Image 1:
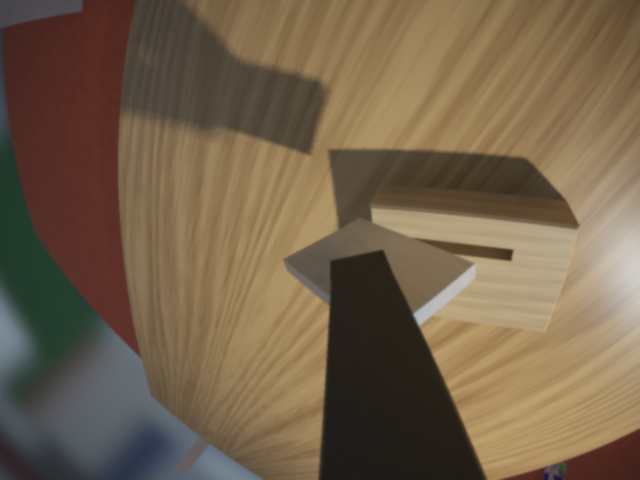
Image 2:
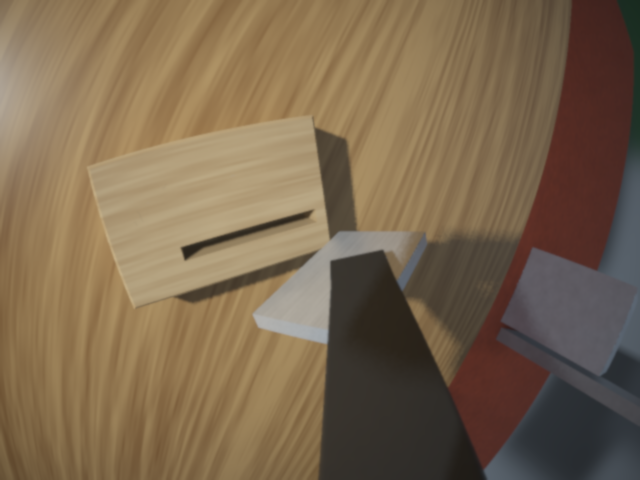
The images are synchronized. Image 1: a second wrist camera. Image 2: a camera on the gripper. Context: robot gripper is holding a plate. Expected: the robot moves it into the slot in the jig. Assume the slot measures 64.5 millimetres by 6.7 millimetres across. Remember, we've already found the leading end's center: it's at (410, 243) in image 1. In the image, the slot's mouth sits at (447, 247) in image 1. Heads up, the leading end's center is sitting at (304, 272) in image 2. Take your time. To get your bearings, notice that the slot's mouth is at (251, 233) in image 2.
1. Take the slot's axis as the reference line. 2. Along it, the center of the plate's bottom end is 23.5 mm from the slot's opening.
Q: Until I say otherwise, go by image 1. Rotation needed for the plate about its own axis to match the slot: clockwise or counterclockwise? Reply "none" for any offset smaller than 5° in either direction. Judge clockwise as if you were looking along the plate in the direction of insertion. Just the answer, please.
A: Clockwise
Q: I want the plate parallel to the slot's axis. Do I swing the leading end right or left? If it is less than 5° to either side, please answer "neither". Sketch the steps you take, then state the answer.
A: Leading end at (410, 243)
30 mm back along its center line: (352, 279)
If it were straight, that would be at (390, 289)
The difference has a component of 42.5 px left
At about 2.86 px/mm, that's 42.5 / 2.86 = 14.9 mm
Its rear end leans asin(14.9 / 30) = 30° that way, so its leading end points right
So: Left
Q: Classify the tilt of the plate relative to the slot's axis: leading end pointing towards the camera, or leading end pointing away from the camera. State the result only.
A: Towards
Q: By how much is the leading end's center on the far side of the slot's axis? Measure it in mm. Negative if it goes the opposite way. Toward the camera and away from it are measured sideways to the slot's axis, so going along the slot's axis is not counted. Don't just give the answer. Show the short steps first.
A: Image 1: leading end at (410, 243), slot at (447, 247)
Image 2: leading end at (304, 272), slot at (251, 233)
Let g be the gap along the axis, d the offset away from image 1's camera, and s the offset to the right in image 1
s ≈ -16.2 mm
In image 1 it looks 1.4 mm out along the axis: 0.53 g + 0.84 d + 0.08 s = 1.4
In image 2 it looks 26.4 mm out along the axis: 0.35 g - 0.7 d - 0.62 s = 26.4
Solving: g = 23.5 mm, d = -11.6 mm
So: -11.6
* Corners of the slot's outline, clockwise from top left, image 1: (383, 234), (513, 249), (511, 261), (383, 245)
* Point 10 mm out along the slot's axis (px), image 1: (444, 259)
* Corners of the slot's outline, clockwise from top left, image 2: (180, 247), (315, 208), (317, 222), (184, 261)
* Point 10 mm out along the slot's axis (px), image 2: (257, 239)
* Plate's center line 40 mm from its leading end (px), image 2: (396, 279)
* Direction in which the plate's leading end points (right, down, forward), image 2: [-0.82, -0.01, 0.57]
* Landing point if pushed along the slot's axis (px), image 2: (285, 254)
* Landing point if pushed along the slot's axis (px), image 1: (420, 217)
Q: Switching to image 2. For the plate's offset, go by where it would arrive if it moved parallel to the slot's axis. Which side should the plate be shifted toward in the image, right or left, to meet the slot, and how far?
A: Left, 15.5 mm
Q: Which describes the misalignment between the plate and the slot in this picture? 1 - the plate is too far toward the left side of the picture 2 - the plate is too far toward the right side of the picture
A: 2
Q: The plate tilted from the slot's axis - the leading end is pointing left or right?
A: Left
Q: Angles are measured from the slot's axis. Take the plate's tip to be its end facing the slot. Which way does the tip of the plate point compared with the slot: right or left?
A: Left
